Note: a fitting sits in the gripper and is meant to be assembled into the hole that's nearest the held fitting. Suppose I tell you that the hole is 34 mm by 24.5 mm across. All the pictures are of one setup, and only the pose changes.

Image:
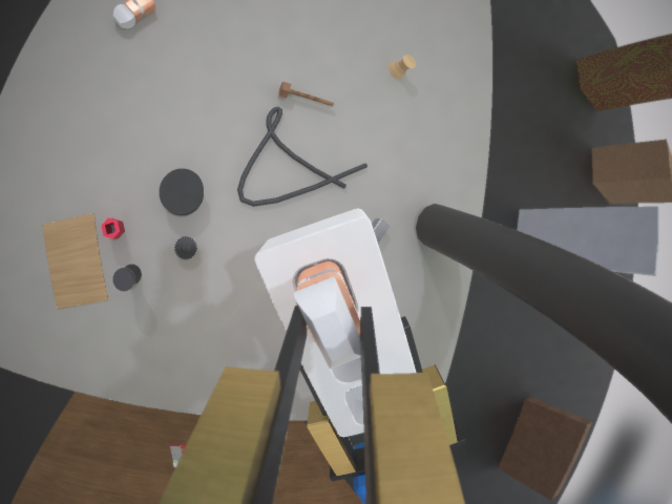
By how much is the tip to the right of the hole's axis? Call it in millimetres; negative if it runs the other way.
0.2

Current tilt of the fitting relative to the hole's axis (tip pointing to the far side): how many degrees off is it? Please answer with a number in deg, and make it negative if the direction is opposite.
3.7

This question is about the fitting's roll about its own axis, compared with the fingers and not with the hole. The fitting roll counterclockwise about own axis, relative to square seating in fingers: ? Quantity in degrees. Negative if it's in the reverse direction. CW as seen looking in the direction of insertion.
21.8

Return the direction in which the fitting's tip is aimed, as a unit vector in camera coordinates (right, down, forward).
[-0.08, -0.20, 0.98]

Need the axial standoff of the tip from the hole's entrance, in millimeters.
1.7 mm

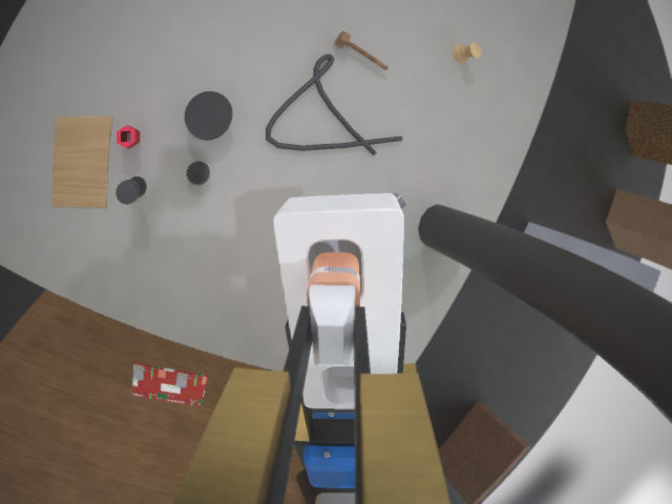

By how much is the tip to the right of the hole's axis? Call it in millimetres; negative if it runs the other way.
0.8

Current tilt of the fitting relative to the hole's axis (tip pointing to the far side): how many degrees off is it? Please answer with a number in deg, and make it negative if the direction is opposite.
-0.1

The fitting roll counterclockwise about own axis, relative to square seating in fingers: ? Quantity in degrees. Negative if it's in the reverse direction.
0.1

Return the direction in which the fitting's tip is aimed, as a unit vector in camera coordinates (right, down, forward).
[0.04, -0.41, 0.91]

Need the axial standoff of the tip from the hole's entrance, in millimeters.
0.4 mm

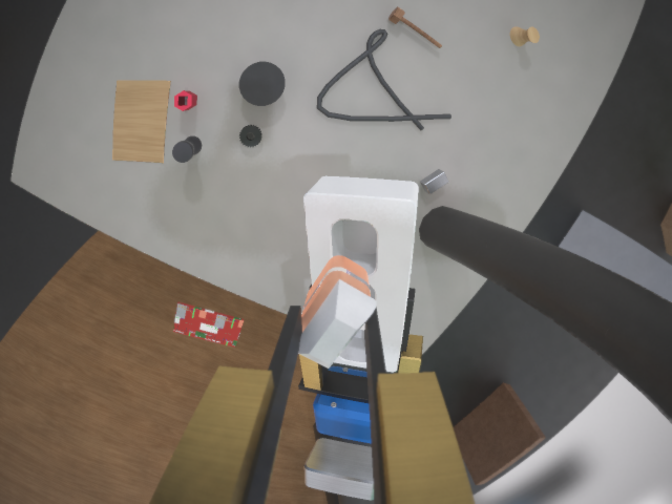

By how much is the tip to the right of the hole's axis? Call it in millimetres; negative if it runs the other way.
-0.4

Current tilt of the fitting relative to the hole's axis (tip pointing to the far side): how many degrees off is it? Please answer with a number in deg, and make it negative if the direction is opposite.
16.8

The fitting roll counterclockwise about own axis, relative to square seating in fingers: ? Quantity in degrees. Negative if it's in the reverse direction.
-31.9

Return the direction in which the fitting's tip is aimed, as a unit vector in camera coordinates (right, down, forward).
[0.04, -0.32, 0.95]

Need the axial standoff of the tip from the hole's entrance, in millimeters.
27.8 mm

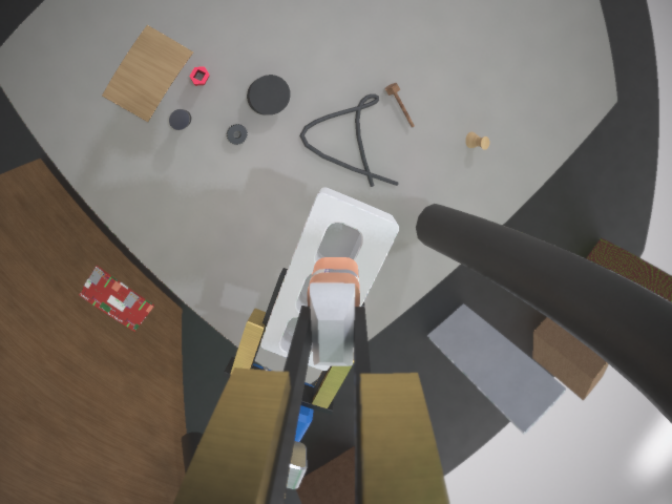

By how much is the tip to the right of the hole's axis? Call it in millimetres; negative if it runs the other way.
0.8

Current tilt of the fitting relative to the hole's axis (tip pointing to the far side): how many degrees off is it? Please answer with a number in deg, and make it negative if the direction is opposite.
0.0

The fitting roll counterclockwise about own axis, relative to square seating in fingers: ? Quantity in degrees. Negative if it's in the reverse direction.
0.0

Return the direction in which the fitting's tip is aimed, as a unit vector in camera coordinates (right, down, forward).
[0.04, -0.32, 0.95]

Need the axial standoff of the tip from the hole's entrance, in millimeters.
62.2 mm

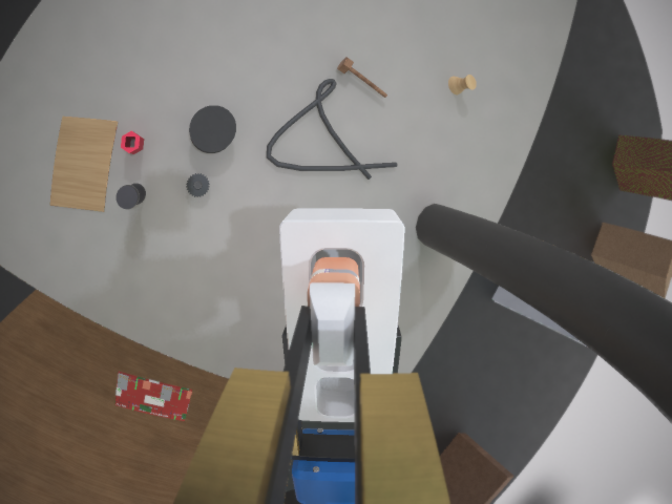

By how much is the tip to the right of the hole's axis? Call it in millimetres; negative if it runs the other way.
0.0

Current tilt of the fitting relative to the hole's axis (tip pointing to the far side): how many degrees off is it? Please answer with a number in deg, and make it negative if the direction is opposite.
0.0

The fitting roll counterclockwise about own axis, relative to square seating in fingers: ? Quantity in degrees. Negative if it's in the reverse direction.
0.0

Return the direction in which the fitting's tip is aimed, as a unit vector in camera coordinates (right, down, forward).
[0.04, -0.32, 0.95]

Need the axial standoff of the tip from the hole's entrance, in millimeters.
2.8 mm

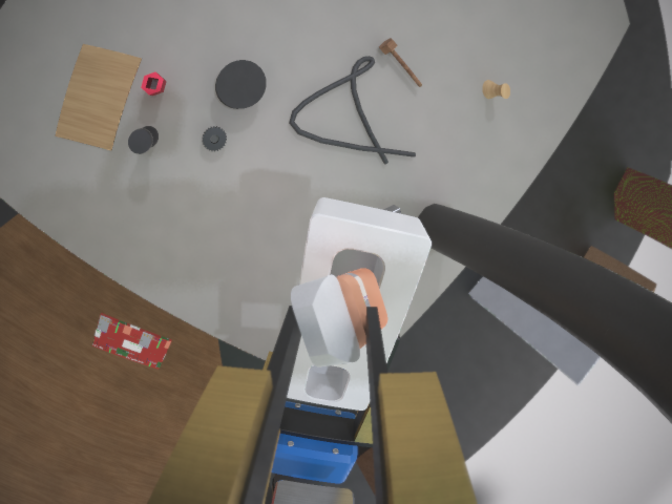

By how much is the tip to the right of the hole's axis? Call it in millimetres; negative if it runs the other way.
4.4

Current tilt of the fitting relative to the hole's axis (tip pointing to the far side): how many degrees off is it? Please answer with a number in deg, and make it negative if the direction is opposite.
19.1

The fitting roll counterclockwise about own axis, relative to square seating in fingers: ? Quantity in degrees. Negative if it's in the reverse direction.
20.5

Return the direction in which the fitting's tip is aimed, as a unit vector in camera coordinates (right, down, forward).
[0.46, -0.10, 0.88]

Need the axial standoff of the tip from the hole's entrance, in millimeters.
9.5 mm

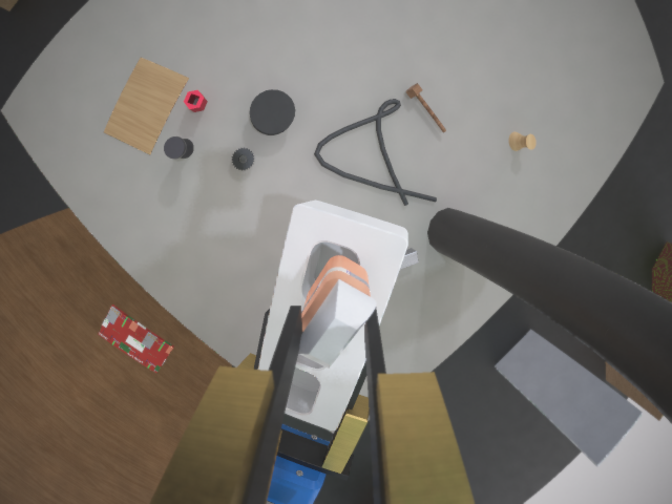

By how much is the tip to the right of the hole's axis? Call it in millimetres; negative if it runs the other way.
5.5

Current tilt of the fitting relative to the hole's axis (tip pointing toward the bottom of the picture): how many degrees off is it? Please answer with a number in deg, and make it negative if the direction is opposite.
-5.5

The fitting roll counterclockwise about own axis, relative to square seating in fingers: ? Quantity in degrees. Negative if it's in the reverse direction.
-31.5

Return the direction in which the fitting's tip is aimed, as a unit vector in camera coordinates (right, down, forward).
[0.04, -0.32, 0.95]

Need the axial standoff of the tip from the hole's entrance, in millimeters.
5.9 mm

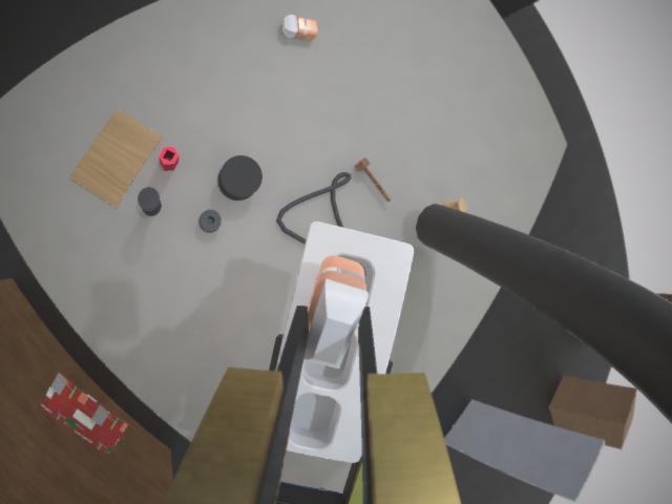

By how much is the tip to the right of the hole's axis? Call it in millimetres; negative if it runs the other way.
-5.9

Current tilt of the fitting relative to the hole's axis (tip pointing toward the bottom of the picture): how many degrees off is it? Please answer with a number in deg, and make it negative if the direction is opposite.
-24.2

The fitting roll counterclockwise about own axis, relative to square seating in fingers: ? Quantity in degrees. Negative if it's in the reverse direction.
-17.7

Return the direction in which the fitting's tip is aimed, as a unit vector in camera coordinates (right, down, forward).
[0.04, -0.32, 0.95]

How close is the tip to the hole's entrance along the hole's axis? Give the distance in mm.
Can't tell exactly when looking along the axis: probably 8 to 26 mm. A side view would help.
